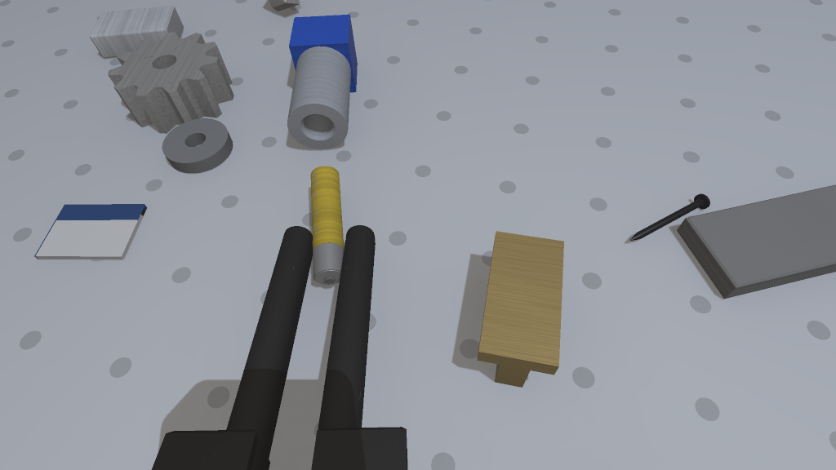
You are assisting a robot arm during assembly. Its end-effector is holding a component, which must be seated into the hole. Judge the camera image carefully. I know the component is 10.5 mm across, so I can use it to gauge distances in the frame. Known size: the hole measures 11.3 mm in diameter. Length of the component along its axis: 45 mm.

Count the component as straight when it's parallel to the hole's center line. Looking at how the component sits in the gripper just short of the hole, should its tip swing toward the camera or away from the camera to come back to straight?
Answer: Its tip should swing 2° away from the camera.
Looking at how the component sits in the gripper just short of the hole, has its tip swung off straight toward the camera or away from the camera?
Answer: Its tip has swung 2° toward the camera.
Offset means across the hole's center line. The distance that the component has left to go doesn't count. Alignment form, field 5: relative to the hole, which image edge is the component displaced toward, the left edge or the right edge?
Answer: Right edge
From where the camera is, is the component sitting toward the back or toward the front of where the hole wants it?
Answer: back
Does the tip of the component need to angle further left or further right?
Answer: Further right
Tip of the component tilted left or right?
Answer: Left
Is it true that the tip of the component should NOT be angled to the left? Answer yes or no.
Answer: yes
